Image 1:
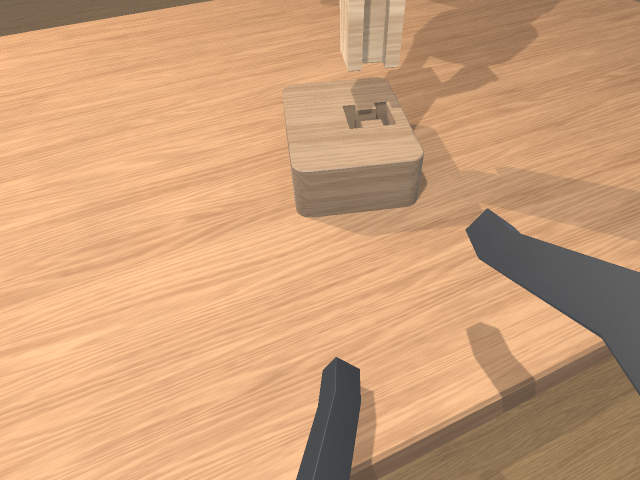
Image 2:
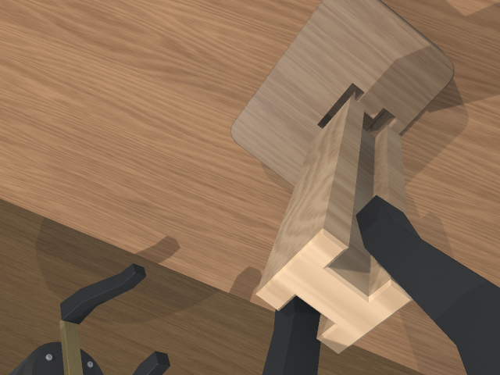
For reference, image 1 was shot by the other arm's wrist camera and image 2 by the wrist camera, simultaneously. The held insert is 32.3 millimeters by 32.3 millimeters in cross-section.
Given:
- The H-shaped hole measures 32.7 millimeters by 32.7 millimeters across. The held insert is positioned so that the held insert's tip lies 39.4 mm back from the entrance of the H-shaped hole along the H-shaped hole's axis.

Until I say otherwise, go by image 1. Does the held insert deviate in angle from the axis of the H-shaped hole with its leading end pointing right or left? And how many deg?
0.6 deg left

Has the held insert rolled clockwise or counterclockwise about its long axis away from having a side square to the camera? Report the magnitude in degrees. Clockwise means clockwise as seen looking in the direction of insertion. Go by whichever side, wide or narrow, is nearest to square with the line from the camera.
12.5 deg counterclockwise

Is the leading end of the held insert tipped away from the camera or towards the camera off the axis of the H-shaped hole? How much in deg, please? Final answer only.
2.8 deg away

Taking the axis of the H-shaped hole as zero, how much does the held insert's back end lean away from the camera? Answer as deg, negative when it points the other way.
-2.8

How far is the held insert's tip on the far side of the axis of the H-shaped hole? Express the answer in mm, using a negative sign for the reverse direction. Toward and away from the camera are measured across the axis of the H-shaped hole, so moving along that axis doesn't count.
1.4

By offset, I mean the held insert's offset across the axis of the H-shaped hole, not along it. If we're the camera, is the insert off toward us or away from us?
away from us

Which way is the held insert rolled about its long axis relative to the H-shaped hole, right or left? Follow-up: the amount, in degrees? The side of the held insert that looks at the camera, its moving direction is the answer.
0.0 deg

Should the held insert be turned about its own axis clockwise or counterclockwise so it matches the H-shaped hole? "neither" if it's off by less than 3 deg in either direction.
neither
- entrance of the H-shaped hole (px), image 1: [368, 114]
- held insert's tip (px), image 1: [368, 58]
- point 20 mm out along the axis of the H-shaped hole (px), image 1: [369, 87]
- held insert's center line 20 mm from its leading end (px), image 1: [369, 26]
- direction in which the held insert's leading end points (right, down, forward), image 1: [0.03, 0.66, 0.75]
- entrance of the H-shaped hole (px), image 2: [355, 121]
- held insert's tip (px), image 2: [354, 138]
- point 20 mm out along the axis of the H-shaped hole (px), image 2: [355, 131]
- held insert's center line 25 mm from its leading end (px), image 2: [351, 157]
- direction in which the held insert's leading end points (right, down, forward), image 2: [0.25, -0.45, 0.86]
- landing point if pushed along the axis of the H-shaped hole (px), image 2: [355, 117]
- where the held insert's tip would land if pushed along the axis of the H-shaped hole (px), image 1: [366, 113]

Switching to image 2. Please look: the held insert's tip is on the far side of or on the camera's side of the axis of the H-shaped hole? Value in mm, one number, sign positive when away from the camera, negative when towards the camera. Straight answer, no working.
-2.3

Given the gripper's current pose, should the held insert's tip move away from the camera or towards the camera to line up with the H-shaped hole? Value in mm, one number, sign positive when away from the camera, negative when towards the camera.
2.3

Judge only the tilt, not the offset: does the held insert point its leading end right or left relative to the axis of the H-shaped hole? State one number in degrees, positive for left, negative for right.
-1.8

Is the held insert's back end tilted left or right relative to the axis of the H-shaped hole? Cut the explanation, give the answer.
left
